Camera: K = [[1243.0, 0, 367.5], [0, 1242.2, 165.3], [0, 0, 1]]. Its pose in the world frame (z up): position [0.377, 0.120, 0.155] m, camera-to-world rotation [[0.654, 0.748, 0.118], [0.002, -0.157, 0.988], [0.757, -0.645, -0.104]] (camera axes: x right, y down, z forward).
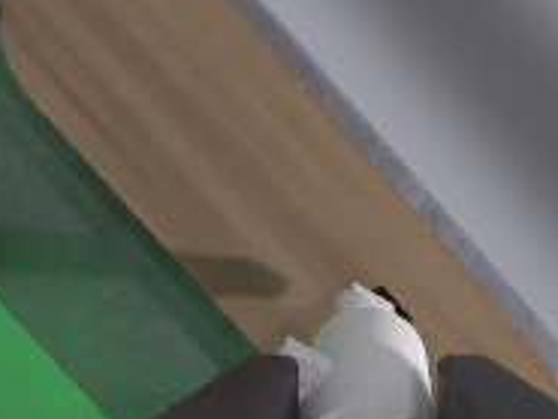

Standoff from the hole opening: 9.4 mm
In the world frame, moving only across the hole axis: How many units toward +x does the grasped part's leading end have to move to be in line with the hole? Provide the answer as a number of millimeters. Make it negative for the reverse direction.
+4.5
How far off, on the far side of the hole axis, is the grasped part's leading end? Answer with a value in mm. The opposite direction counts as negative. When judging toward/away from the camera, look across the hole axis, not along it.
-3.9
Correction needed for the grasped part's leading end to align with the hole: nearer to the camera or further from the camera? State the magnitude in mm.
3.9 mm further
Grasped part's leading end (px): (367, 302)
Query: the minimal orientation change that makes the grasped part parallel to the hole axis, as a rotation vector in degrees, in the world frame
[0, 0, 0]
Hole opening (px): (387, 311)
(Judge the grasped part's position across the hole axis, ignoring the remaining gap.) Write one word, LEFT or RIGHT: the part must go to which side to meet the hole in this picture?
RIGHT
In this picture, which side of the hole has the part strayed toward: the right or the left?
It has strayed toward the left.
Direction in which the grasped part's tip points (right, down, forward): [0.00, -0.15, 0.99]
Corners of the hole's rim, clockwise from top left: (359, 301), (380, 283), (414, 321), (393, 339)
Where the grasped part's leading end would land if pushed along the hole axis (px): (368, 283)
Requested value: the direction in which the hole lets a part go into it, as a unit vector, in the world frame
[0.00, 1.00, 0.00]
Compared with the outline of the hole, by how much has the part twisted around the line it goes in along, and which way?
Anticlockwise, 19°.
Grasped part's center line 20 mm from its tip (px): (367, 350)
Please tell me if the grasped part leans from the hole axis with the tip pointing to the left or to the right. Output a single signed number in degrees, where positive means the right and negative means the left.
0
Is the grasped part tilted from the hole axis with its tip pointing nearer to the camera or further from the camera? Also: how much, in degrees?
0°
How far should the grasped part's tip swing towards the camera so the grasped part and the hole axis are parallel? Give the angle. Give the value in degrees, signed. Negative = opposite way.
0
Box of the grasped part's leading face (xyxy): [341, 280, 394, 323]
